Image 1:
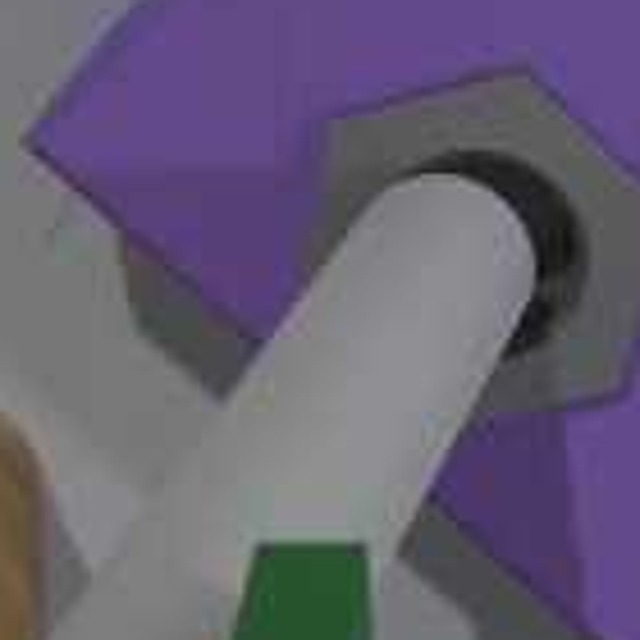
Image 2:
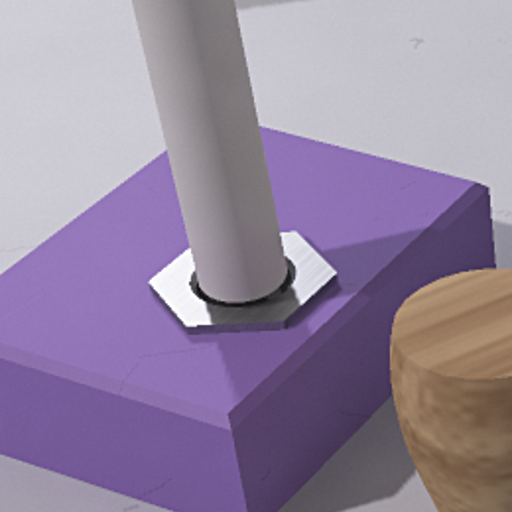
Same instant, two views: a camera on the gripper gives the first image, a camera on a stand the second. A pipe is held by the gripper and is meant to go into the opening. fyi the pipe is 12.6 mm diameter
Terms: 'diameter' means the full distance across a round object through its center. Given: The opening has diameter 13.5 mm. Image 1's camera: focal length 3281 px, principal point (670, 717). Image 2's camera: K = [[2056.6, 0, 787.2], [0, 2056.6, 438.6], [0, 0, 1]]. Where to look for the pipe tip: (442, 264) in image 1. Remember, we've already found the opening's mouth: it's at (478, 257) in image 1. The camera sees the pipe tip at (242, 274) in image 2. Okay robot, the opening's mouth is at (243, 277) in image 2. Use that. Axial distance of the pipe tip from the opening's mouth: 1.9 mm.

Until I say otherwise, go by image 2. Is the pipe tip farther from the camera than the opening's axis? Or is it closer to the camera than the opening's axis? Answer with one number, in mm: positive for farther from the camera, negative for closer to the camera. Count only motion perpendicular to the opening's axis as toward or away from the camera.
-2.2

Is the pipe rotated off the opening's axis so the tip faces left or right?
right

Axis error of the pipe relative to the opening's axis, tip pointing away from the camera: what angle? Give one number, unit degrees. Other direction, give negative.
4

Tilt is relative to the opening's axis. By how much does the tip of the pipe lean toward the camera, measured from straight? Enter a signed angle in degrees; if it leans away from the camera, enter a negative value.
-4°
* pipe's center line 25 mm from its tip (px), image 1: (364, 388)
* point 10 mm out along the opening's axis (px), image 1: (462, 307)
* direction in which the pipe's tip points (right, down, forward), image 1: [0.13, -0.42, 0.90]
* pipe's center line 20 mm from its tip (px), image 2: (218, 160)
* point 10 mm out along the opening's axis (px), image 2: (232, 218)
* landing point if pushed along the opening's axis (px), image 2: (244, 285)
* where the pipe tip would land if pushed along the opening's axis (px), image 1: (445, 255)

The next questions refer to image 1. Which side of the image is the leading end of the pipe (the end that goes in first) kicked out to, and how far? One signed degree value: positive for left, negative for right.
-5°

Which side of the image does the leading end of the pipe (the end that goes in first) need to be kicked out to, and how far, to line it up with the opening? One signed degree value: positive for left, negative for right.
5°
